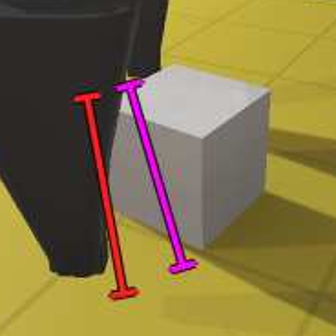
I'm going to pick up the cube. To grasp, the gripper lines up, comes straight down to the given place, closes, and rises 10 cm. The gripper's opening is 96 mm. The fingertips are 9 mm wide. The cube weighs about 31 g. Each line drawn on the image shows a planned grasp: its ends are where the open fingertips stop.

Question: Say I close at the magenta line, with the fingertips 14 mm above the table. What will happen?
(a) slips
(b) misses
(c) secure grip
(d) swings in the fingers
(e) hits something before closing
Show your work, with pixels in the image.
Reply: Open fingertips: [129, 85] and [183, 266]
Way in: clear.
The fingers overlap it by 19 mm from their tips.
They meet a corner or a slope.
That's too steep for friction to hold.
Answer: a
